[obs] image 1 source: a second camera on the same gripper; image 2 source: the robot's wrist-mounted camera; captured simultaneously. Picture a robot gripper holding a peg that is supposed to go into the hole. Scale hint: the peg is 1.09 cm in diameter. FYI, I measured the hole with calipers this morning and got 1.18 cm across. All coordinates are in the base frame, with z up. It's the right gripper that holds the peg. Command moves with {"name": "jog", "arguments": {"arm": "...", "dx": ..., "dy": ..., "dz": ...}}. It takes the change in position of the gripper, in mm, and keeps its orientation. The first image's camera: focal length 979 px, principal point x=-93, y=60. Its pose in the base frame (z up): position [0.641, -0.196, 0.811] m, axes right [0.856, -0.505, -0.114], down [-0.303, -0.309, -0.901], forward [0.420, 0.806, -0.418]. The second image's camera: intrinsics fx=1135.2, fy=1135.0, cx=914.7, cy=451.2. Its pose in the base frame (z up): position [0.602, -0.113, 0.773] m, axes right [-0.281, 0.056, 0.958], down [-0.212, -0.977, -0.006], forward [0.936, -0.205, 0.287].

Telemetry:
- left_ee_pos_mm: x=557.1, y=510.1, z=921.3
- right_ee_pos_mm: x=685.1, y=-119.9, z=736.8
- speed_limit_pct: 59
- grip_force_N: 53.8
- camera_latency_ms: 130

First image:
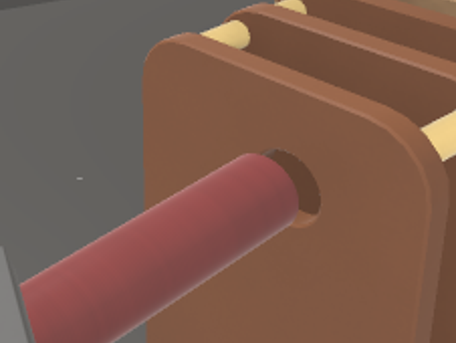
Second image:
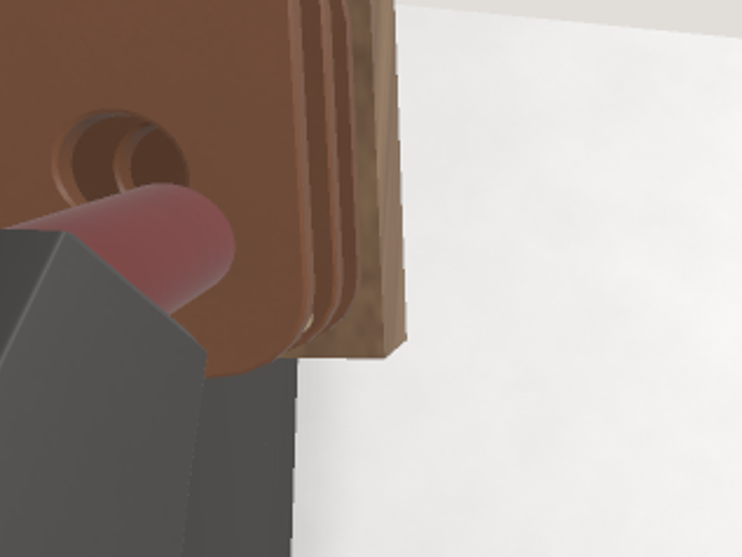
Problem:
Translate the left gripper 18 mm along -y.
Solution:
{"name": "jog", "arguments": {"arm": "left", "dx": 0.0, "dy": -18.0, "dz": 0.0}}

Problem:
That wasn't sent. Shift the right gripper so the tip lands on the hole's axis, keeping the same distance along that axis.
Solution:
{"name": "jog", "arguments": {"arm": "right", "dx": 0.0, "dy": 6.2, "dz": -7.8}}
